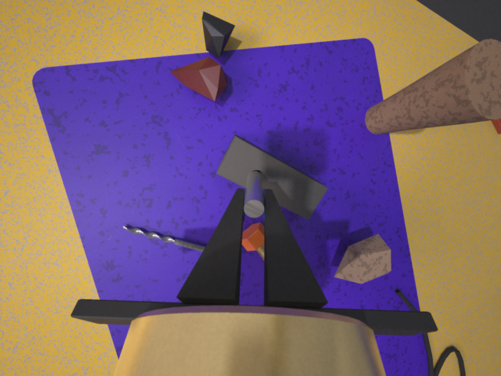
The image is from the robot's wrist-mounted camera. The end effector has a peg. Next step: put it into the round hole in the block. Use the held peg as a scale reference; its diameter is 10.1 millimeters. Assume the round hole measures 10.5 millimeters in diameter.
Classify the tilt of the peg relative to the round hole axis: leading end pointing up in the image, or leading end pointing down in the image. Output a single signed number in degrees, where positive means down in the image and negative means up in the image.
-9
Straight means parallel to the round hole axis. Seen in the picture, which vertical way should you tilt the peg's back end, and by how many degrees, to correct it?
Up, 9°
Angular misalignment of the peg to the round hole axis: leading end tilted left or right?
Right
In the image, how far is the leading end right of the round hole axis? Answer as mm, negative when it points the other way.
-2.7
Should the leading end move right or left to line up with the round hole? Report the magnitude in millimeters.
2.7 mm right
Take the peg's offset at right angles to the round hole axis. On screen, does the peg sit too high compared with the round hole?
Yes
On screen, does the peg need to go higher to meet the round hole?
No
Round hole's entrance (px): (256, 176)
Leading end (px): (254, 178)
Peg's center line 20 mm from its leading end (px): (254, 190)
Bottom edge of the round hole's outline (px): (256, 183)
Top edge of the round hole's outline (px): (256, 169)
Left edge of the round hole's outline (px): (249, 177)
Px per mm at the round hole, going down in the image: 1.3
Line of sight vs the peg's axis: 21°
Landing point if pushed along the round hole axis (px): (252, 175)
